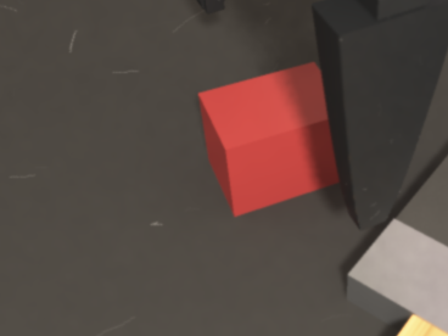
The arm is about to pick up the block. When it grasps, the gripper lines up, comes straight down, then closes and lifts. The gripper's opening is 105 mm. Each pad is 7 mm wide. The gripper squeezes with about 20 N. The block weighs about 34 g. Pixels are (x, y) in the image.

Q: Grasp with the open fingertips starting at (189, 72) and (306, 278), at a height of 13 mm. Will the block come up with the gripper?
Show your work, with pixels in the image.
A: Way in: clear.
The fingers overlap it by 19 mm from their tips.
Width at the pads: 28 mm
Once gripped, the pads press on it head-on.
Weight: about 34 g
Center of mass: (274, 138), 14 mm horizontally from the middle of where it's gripped
The pads can hold that.
Answer: Yes.
